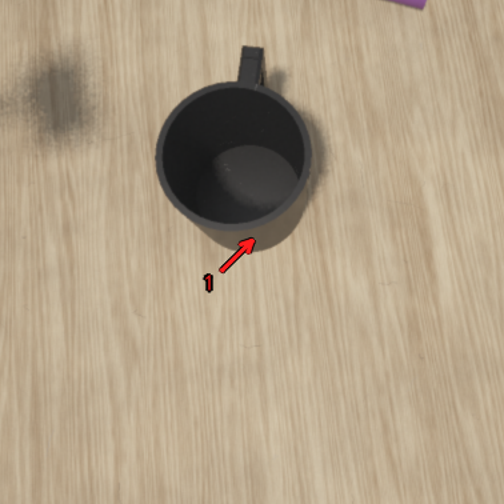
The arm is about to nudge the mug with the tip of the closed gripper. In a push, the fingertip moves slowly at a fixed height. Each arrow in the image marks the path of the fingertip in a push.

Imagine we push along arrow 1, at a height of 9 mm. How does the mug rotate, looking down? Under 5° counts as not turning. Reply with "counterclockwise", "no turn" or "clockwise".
counterclockwise
